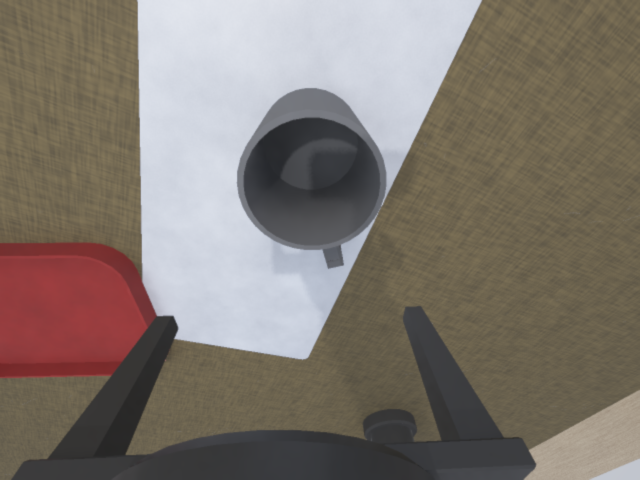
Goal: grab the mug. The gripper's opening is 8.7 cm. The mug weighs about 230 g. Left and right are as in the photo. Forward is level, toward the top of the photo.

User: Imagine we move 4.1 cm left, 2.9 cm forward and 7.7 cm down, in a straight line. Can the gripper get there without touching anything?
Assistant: Yes

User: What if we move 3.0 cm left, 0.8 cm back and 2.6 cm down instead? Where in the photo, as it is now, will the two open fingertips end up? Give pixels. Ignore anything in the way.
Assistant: [136, 291] and [322, 284]

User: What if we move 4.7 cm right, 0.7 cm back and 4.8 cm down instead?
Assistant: [303, 257] and [464, 251]

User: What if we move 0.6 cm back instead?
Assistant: [180, 332] and [401, 323]

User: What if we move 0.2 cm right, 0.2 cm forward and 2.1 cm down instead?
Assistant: [197, 279] and [395, 272]

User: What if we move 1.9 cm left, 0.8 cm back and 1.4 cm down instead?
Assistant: [148, 309] and [349, 301]

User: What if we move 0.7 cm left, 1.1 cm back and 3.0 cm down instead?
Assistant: [190, 288] and [369, 282]

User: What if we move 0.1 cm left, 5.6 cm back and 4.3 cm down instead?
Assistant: [227, 328] and [369, 323]
